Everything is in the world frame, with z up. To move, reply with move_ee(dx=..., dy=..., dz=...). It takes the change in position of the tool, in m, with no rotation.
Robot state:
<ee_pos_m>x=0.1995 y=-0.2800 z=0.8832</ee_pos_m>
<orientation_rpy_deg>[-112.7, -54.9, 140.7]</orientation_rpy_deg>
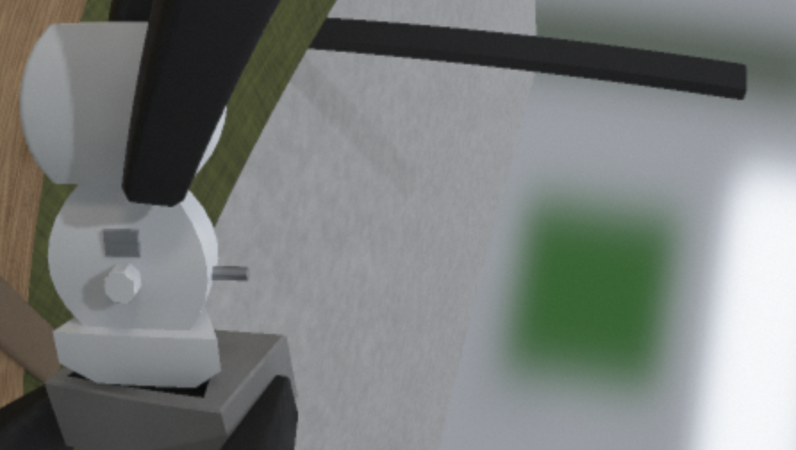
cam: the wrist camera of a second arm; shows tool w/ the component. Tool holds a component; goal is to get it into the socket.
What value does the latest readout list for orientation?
[-112.7, -54.9, 140.7]

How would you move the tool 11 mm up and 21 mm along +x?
move_ee(dx=0.0210, dy=0.0000, dz=0.0110)
